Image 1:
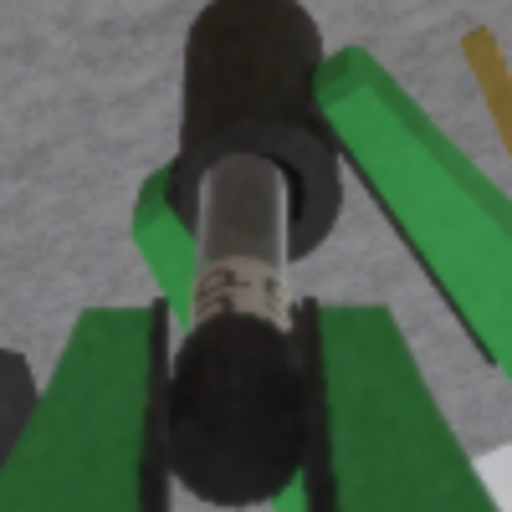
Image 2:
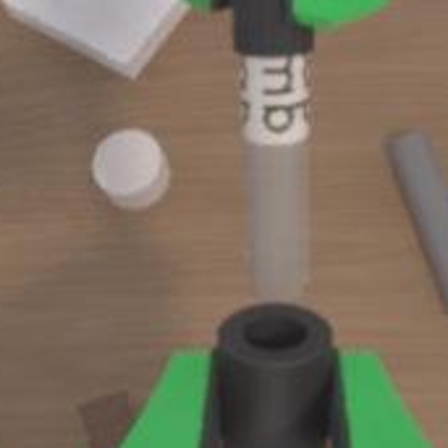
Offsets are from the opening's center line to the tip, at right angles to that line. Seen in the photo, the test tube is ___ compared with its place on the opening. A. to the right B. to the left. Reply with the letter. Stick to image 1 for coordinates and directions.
B

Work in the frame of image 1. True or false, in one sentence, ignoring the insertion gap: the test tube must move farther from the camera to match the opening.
True, it must move farther from the camera.

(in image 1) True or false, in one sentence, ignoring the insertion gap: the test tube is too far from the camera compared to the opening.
False, it is not too far from the camera.

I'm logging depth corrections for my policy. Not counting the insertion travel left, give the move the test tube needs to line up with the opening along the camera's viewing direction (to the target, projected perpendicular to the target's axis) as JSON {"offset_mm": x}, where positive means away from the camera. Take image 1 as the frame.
{"offset_mm": 4}
